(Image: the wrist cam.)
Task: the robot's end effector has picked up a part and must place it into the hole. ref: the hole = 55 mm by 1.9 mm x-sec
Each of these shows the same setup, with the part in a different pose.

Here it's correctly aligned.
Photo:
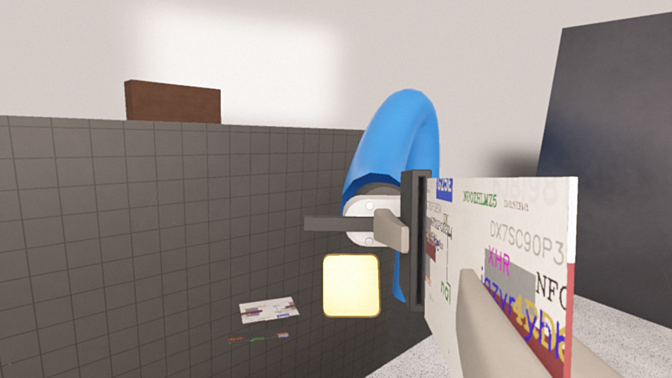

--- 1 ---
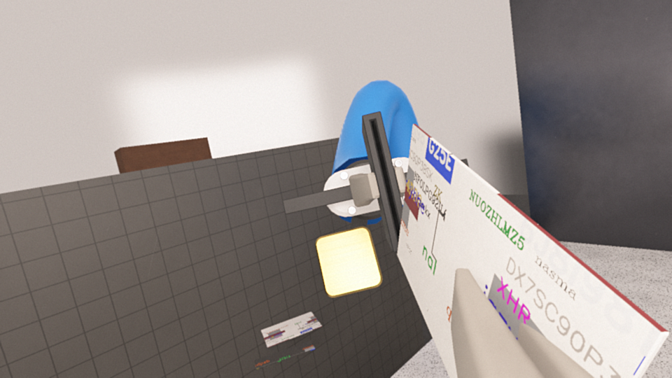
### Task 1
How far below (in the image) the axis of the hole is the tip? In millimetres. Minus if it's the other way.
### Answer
6.0

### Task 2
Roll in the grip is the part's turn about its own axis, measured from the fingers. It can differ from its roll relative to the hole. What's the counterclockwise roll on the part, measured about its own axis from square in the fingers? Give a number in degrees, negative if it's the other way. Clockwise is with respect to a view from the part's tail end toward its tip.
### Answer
-2

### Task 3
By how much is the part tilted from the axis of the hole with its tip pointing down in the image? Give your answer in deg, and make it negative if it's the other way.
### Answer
-26
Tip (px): [405, 195]
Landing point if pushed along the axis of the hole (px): [399, 195]

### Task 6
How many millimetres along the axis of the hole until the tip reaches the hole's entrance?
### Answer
Unclear from nearly end-on: probably 9 to 24 mm. A side view would settle it.

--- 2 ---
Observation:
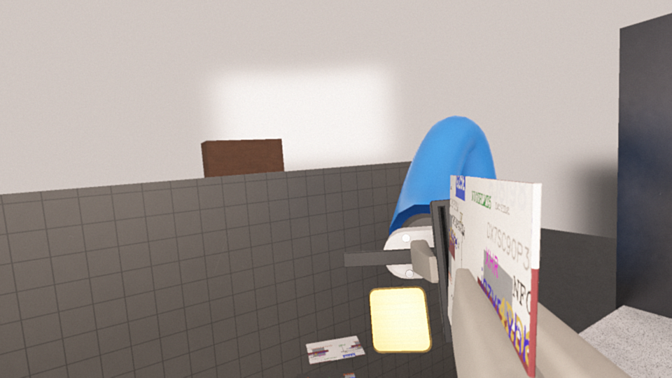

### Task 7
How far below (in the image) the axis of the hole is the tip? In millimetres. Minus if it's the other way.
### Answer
-12.6

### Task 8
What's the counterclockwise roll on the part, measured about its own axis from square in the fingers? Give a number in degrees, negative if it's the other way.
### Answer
1

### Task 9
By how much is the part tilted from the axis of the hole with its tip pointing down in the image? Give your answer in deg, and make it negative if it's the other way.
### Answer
-6
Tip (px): [450, 245]
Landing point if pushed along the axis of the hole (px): [447, 241]

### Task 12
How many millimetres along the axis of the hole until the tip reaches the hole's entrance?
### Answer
Unclear from nearly end-on: probably 6 to 23 mm. A side view would settle it.

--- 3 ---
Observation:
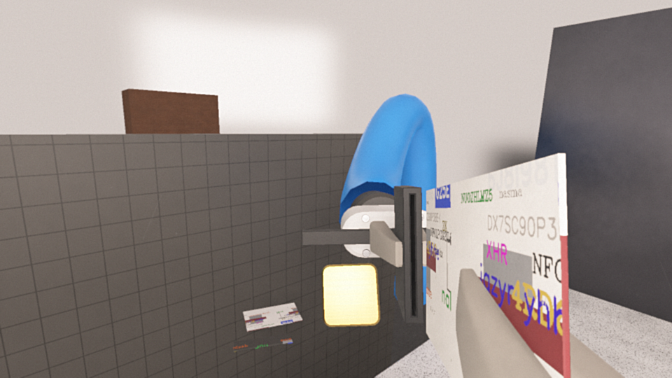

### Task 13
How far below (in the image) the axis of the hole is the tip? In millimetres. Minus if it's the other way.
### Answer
-3.0

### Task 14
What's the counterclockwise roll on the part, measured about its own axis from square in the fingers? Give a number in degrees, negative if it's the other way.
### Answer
0

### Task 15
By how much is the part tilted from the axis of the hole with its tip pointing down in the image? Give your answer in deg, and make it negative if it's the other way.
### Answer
5
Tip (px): [427, 260]
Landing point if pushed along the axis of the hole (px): [417, 249]
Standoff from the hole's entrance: 20.5 mm

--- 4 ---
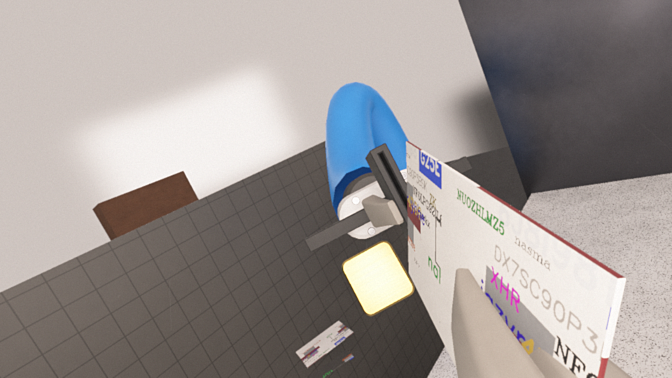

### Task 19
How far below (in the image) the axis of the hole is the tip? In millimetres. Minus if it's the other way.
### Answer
0.2

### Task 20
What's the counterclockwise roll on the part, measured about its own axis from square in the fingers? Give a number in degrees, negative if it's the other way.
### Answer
5

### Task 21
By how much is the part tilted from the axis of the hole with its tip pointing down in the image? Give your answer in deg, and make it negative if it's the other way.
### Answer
-18
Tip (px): [408, 211]
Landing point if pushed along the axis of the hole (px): [398, 207]

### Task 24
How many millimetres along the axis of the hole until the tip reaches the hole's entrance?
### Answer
Unclear from nearly end-on: probably 13 to 30 mm. A side view would settle it.

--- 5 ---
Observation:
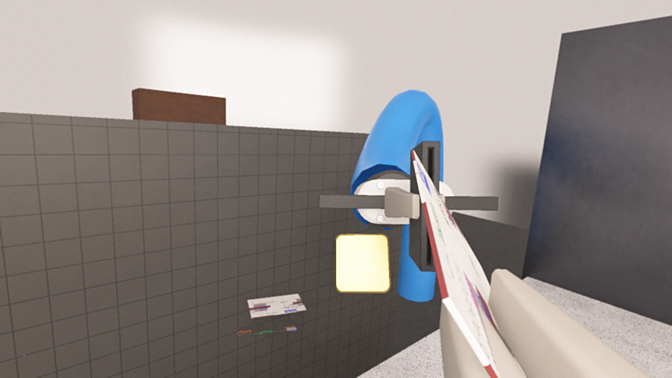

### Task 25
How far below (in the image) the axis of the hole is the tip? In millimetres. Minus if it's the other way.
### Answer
-0.1

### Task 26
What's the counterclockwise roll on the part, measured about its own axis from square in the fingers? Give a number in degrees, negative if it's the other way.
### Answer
32

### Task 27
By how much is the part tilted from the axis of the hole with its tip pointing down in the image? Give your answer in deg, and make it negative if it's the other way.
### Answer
-18
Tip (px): [447, 210]
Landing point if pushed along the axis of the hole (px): [430, 206]

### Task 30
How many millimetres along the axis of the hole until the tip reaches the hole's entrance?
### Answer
Unclear from nearly end-on: probably 18 to 35 mm. A side view would settle it.

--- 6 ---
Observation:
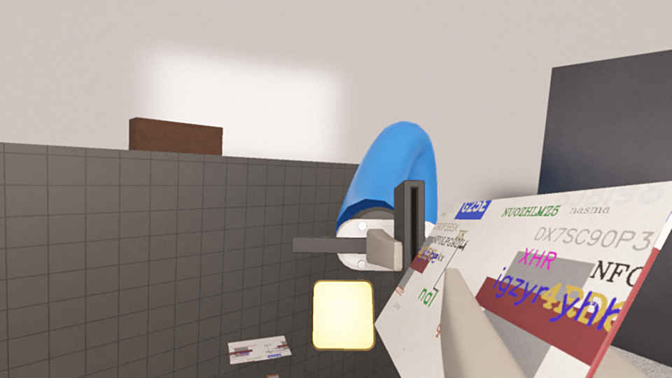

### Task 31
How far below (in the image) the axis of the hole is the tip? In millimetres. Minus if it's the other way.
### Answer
2.1

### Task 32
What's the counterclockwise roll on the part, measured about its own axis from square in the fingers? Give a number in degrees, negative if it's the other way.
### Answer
-32

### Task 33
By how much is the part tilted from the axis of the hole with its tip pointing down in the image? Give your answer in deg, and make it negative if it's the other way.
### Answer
0
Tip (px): [412, 263]
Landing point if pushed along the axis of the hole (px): [411, 262]

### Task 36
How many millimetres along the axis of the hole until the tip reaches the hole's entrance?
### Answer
Unclear from nearly end-on: probably 0 to 7 mm. A side view would settle it.
